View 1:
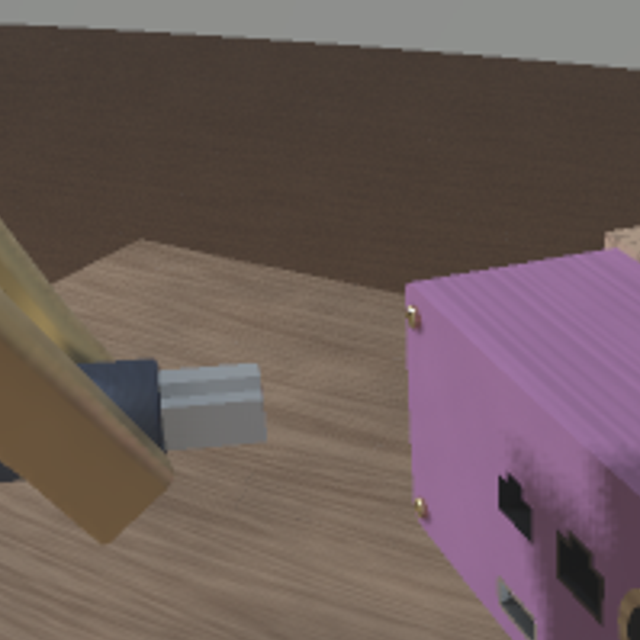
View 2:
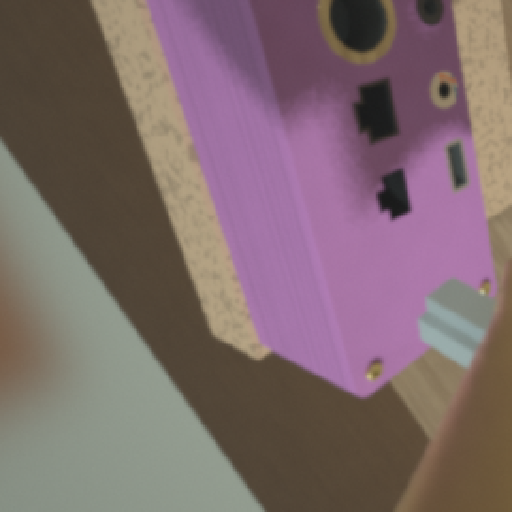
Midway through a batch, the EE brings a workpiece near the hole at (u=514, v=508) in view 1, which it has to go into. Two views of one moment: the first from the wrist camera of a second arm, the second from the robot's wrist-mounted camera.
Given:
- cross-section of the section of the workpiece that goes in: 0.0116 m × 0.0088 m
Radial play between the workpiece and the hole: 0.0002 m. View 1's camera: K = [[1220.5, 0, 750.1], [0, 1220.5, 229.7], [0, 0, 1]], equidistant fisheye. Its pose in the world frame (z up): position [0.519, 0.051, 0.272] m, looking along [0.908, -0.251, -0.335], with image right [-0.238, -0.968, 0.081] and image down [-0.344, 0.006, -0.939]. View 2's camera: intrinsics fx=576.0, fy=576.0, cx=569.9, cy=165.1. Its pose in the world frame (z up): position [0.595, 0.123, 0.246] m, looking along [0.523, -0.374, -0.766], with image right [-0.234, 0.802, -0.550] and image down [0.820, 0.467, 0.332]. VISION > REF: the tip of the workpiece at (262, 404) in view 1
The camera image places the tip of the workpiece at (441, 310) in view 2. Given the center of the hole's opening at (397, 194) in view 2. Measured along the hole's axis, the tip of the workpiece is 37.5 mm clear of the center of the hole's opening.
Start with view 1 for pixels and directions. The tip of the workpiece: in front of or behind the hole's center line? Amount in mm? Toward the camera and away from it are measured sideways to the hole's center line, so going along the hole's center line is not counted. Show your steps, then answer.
View 1: tip at (262, 404), hole at (514, 508)
View 2: tip at (441, 310), hole at (397, 194)
Let g be the gap along the axis, d the offset away from view 1's camera, and s the offset downward in view 1
s ≈ -24.1 mm
In view 1 it looks 31.9 mm out along the axis: 0.93 g + 0.37 d + 0.02 s = 31.9
In view 2 it looks 18.9 mm across the axis (down is positive): 0.44 d - 0.9 s = 18.9
Solving: g = 37.3 mm, d = -6.3 mm
So: 6.3 mm in front
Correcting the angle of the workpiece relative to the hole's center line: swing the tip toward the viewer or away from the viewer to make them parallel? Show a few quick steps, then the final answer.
If it were straight, the workpiece would be seen about 78° from end-on
It's seen about 88° from end-on
Its rear end leans 88 - 78 = 10° away from the viewer, so its tip points toward the viewer
So: away
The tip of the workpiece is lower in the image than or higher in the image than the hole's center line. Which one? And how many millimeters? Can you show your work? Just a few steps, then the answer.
Tip at (262, 404), hole at (514, 508)
Gap along the axis ≈ 37.5 mm
Pushed straight in, it lands at (492, 357)
Its miss has a component of 152.4 px toward the top of the picture
Scale that way ≈ 6.33 px/mm
Offset = 152.4 / 6.33 = 24.1 mm
So: 24.1 mm higher
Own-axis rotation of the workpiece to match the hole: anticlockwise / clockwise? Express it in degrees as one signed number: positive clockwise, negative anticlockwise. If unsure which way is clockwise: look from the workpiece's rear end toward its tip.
4
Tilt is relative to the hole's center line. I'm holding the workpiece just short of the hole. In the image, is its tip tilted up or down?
Down
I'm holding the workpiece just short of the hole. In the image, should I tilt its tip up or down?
Up
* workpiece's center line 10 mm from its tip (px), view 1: (195, 410)
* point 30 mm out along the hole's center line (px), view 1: (339, 554)
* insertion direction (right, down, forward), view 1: [0.80, -0.14, 0.58]
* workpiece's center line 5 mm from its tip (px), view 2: (461, 322)
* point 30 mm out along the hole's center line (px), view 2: (489, 214)
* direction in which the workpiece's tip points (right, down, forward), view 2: [-0.83, -0.30, 0.48]
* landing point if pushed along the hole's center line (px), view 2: (319, 267)
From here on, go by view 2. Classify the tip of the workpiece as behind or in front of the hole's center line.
in front
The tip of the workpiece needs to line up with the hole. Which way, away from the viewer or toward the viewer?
away
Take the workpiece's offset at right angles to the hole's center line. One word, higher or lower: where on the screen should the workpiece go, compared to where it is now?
higher
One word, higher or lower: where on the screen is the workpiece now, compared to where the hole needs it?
lower
